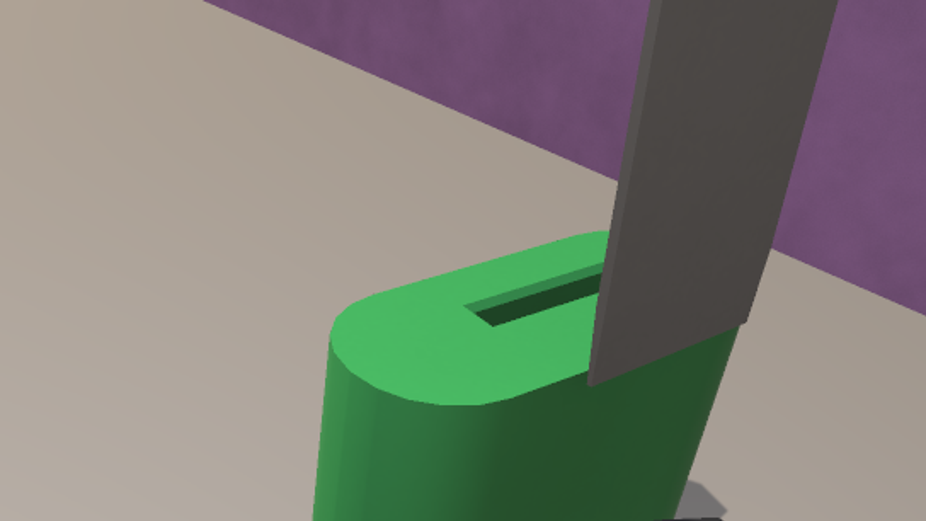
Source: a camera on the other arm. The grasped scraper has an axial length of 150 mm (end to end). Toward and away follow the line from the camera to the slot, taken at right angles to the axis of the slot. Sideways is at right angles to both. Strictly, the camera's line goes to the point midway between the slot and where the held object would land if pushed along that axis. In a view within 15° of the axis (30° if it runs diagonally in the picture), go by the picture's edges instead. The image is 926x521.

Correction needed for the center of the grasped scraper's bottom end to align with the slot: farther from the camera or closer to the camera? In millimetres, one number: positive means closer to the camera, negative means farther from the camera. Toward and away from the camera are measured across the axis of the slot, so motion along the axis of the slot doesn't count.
-9.7
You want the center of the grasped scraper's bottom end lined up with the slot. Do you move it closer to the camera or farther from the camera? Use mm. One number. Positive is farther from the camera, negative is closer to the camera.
9.7
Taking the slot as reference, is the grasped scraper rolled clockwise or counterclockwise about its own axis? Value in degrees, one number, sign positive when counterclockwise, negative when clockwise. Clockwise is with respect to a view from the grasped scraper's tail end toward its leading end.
-1
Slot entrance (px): (568, 287)
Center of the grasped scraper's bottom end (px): (669, 352)
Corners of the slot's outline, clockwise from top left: (473, 307), (635, 256), (657, 269), (493, 321)
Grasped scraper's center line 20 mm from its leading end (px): (715, 146)
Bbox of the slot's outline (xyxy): [473, 256, 657, 321]
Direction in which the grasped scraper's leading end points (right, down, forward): [0.04, 0.79, 0.61]
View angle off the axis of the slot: 62 deg
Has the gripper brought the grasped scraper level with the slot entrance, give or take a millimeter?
Yes
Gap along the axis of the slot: 0.7 mm
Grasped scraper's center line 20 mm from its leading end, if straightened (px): (731, 146)
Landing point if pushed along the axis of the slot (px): (667, 358)
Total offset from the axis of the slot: 14.3 mm
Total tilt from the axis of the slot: 4 deg
